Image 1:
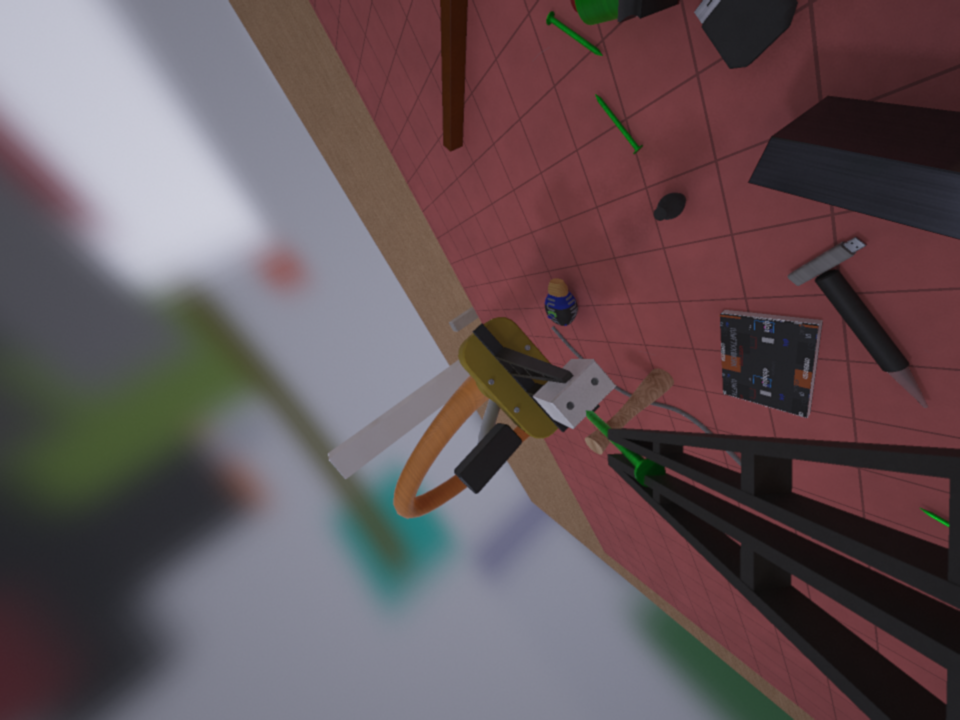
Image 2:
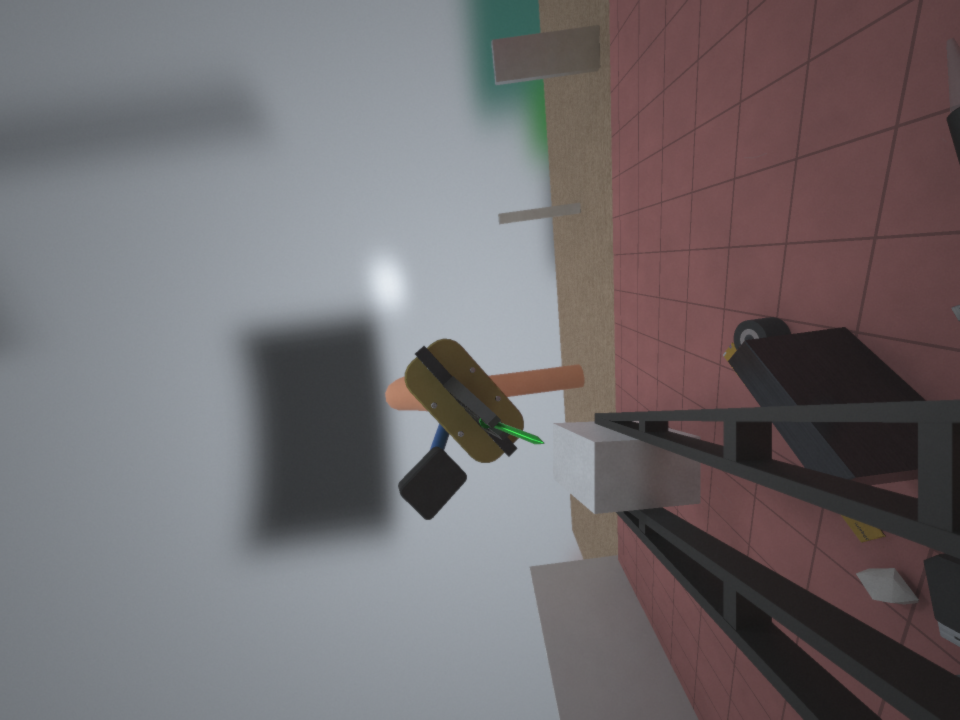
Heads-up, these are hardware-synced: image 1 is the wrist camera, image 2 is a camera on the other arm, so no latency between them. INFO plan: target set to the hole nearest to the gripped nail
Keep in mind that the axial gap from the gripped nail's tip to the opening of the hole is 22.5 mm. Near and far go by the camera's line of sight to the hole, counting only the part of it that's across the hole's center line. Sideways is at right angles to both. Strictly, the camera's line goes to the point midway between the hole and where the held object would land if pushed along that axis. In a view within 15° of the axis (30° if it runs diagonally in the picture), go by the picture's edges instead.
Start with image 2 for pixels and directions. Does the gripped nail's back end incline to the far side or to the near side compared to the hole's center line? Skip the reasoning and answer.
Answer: Near side
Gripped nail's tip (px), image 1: (586, 410)
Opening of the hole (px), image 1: (570, 405)
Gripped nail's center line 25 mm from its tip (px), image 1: (606, 430)
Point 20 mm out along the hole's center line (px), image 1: (588, 412)
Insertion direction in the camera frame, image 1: [-0.16, -0.01, 0.99]
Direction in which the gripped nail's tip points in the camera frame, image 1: [0.00, -0.15, 0.99]
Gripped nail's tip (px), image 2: (543, 443)
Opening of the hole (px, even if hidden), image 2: (570, 451)
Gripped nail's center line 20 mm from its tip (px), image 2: (520, 434)
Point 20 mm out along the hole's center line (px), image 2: (548, 438)
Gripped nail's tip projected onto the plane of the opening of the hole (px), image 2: (567, 458)
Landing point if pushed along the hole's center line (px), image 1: (566, 403)
